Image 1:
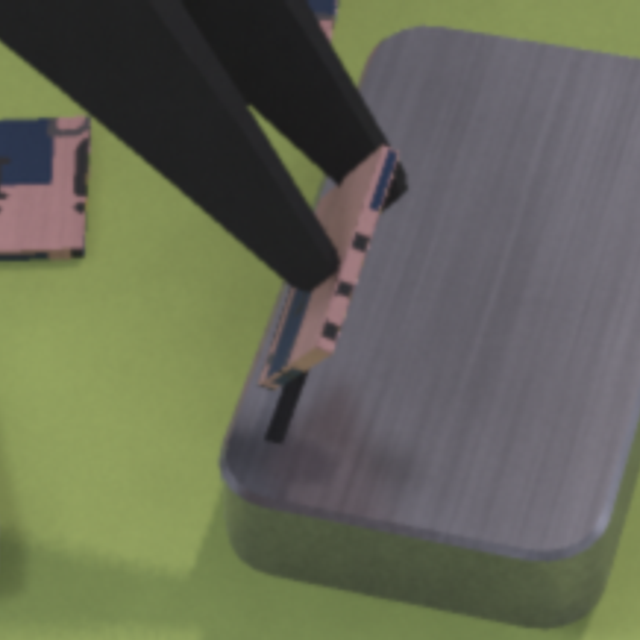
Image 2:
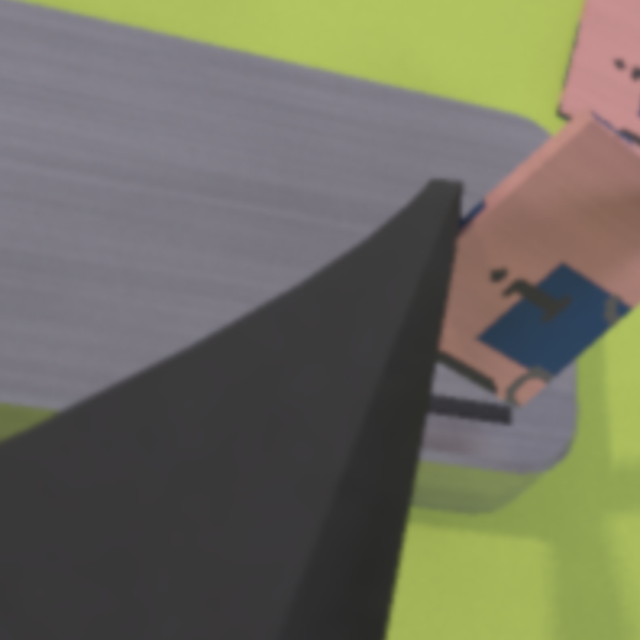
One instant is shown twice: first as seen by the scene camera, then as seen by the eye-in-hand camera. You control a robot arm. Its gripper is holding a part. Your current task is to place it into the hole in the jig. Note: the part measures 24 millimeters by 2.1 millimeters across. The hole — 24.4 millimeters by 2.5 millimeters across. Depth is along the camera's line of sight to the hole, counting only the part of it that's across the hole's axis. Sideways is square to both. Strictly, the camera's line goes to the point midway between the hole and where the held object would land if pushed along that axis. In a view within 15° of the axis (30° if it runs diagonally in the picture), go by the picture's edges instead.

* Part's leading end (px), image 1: (296, 295)
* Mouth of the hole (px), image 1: (300, 366)
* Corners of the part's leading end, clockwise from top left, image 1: (319, 199), (335, 205), (272, 391), (256, 385)
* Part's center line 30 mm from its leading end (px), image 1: (353, 252)
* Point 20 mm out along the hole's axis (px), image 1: (292, 258)
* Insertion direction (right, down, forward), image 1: [0.09, 0.55, 0.83]
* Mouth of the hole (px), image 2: (413, 401)
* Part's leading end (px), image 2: (442, 360)
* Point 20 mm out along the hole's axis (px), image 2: (485, 328)
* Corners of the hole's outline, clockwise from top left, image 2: (310, 374), (512, 405), (512, 426), (308, 395)
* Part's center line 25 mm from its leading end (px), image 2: (612, 210)
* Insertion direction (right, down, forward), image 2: [-0.45, 0.55, 0.70]
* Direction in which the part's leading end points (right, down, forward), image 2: [-0.73, 0.66, 0.18]
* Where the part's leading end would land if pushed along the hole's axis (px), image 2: (402, 402)
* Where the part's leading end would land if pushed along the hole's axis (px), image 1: (301, 357)
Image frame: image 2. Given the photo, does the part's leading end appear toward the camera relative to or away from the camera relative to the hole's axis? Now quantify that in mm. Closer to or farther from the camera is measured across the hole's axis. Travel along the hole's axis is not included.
Toward, 1 mm
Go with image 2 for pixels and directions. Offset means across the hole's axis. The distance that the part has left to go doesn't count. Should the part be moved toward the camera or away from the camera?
away from the camera
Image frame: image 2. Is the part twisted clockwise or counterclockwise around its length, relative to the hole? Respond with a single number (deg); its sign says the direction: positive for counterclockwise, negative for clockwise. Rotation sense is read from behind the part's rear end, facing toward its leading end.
0
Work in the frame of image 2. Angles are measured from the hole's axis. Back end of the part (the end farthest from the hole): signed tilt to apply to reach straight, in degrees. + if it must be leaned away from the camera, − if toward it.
-35°
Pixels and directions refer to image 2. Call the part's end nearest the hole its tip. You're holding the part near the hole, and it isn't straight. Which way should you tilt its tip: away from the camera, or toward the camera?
away
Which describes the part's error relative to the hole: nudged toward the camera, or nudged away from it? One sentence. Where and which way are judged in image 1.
It's nudged away from the camera.
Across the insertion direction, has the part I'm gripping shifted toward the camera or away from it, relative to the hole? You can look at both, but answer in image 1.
It has shifted away from the camera.
